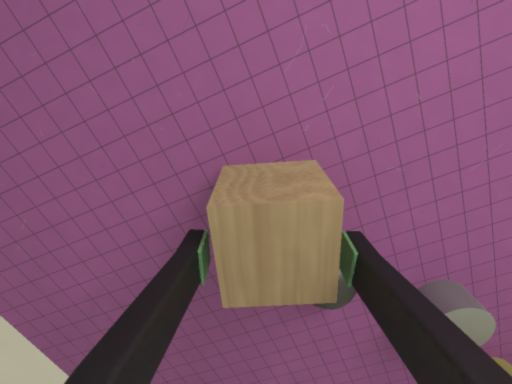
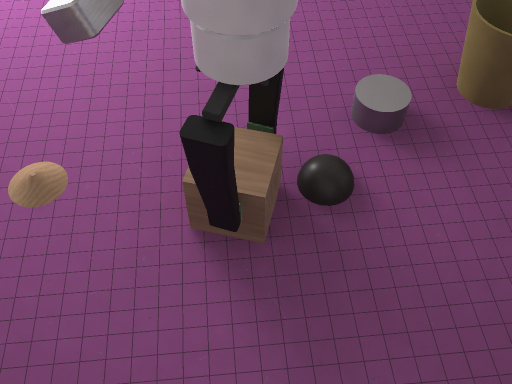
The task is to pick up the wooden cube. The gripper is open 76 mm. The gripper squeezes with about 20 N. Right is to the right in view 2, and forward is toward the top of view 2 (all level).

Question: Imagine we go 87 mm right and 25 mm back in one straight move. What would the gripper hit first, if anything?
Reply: Nothing
